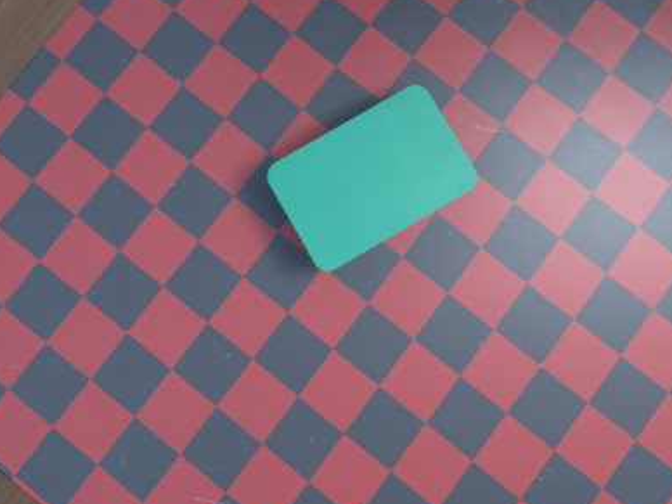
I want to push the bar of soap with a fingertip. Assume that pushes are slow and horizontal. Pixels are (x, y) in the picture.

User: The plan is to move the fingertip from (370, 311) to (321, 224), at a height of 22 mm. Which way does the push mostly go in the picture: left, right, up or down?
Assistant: up

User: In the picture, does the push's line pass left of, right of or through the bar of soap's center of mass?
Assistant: Left of it

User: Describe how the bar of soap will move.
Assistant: It slides, and turns clockwise by about 30° (seen from above).
